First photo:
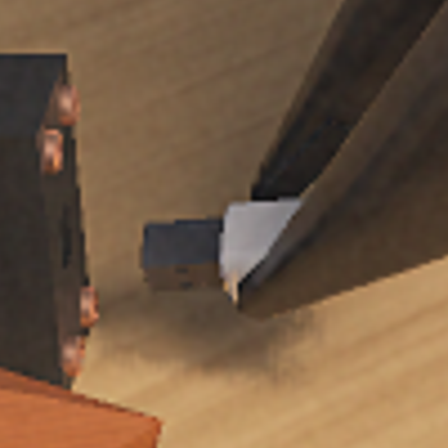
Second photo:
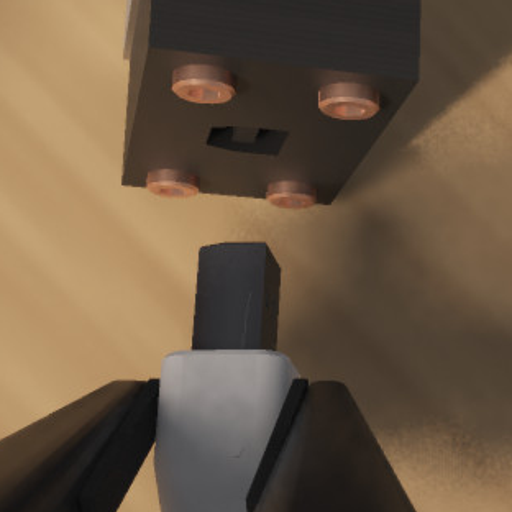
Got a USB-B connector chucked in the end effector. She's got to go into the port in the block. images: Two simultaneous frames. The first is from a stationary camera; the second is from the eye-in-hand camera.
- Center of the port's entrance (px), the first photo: (65, 237)
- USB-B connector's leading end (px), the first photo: (148, 260)
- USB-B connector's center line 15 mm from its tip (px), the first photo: (250, 253)
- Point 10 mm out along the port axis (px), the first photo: (135, 237)
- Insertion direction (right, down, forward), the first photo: [-0.99, -0.01, 0.11]
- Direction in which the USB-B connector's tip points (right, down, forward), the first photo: [-0.98, 0.07, 0.19]
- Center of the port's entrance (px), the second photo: (246, 140)
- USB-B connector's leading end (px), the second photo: (239, 254)
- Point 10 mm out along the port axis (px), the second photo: (241, 231)
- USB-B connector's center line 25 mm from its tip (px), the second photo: (224, 487)
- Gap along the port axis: 0.0115 m
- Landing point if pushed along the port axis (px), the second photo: (245, 151)
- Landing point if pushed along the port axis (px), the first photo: (68, 260)
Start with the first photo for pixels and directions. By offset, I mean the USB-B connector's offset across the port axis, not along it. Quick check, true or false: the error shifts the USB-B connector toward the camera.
False
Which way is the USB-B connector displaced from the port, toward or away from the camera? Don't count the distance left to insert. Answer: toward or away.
away
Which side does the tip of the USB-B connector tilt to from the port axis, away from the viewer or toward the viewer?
Away
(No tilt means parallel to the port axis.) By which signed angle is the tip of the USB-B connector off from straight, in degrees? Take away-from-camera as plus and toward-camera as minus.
+4°
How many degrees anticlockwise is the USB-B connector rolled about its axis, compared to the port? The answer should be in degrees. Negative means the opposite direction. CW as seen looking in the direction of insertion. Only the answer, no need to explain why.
20
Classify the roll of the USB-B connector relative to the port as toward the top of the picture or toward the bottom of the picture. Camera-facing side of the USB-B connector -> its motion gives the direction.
Down
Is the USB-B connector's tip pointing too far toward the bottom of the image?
Yes
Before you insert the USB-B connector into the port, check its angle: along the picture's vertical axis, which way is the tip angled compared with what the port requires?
Down
